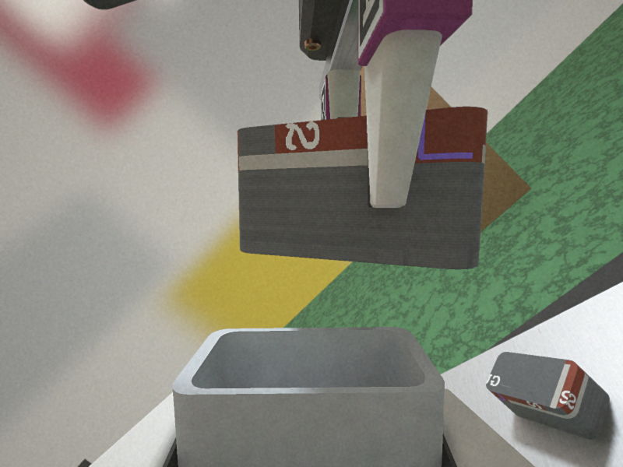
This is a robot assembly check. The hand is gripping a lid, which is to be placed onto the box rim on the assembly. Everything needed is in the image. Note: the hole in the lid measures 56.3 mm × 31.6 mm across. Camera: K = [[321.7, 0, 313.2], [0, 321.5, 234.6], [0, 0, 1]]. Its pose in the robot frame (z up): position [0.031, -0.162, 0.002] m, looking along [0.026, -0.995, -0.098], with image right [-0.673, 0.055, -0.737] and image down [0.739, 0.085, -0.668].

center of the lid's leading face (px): (356, 250)
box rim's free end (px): (309, 354)
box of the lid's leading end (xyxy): [230, 238, 481, 272]
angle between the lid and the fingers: 1 degree
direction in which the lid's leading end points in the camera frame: [0.00, 0.99, 0.11]
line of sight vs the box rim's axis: 63 degrees
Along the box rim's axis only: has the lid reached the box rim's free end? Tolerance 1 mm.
no
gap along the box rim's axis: 22.6 mm
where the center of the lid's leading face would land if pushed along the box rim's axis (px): (356, 327)
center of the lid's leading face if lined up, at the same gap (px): (307, 261)
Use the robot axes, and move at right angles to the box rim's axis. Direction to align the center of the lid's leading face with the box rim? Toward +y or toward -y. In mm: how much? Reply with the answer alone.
+y, 14.3 mm
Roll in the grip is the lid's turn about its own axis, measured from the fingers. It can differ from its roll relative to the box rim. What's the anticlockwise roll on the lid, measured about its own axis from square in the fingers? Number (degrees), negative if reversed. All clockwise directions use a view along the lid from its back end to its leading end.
-27
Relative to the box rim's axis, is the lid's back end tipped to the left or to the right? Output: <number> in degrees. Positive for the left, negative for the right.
-1
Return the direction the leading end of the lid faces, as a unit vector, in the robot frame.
[0.74, -0.02, -0.67]
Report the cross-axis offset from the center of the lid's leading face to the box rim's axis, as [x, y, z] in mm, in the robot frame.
[10.0, 14.3, 9.9]
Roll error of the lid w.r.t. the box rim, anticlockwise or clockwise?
clockwise
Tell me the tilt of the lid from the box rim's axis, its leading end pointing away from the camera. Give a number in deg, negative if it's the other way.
-1
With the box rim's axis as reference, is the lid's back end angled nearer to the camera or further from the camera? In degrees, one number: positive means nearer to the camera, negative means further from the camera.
-1
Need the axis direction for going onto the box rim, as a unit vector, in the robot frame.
[0.73, -0.04, -0.69]
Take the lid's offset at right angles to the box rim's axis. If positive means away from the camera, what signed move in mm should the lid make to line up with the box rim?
-15.8 mm
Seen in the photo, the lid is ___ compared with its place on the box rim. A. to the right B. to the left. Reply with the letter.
A
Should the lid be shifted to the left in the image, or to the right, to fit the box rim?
It should be shifted to the left.
